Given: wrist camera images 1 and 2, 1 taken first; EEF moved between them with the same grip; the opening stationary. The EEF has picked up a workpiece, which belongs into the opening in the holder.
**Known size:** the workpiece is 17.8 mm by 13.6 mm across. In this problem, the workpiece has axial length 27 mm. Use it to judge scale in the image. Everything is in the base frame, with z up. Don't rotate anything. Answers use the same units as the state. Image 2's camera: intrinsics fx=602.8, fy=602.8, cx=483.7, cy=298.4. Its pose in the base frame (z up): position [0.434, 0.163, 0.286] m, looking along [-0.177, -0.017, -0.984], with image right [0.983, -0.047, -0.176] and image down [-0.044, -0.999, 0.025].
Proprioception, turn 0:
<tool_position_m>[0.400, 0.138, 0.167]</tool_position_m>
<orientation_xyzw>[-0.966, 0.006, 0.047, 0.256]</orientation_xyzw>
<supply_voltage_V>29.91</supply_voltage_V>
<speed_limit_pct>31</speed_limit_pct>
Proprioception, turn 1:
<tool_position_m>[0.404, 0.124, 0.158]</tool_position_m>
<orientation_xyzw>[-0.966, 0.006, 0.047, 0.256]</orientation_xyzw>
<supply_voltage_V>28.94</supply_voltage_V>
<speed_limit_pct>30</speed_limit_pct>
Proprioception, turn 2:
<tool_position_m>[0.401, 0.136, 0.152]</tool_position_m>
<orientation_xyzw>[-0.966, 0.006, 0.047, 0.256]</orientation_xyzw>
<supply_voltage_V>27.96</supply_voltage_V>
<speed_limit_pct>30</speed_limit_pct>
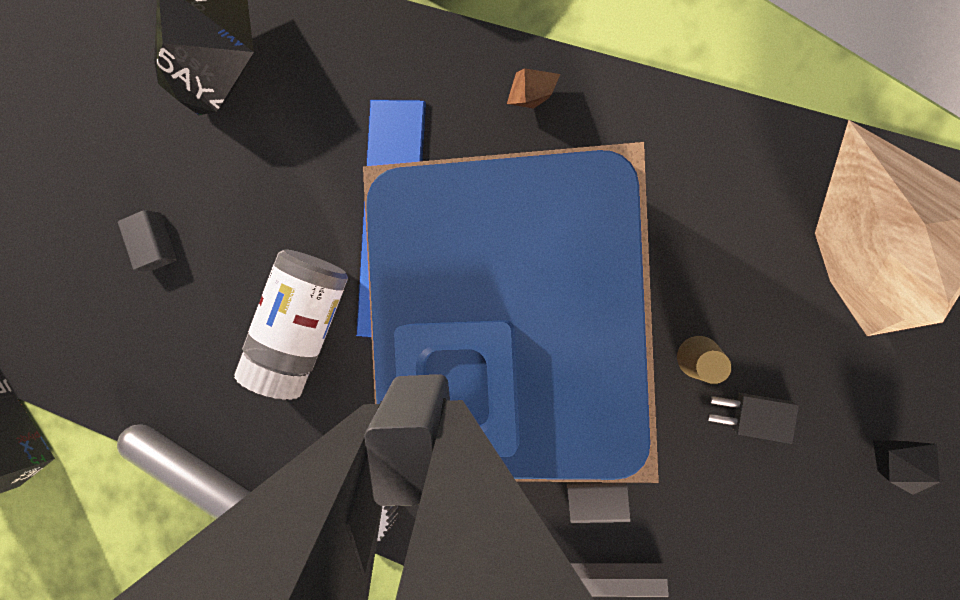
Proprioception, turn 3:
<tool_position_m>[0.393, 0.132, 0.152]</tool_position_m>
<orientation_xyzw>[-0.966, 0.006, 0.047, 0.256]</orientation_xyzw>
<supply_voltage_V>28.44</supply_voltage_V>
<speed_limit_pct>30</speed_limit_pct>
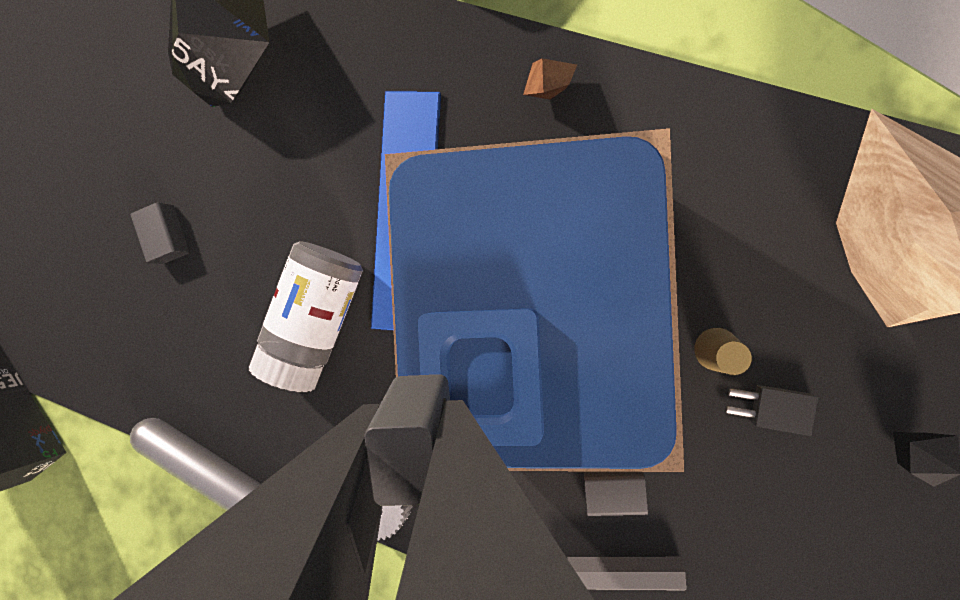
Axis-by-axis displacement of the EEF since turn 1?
[-0.011, 0.008, -0.006]
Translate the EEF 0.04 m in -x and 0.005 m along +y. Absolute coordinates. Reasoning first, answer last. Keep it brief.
Now at [0.393, 0.132, 0.152]
Move by [-0.040, 0.005, 0.000]
x: 0.393 - 0.040 = 0.353
y: 0.132 + 0.005 = 0.137
z: 0.152 + 0.000 = 0.152
=> [0.353, 0.137, 0.152]
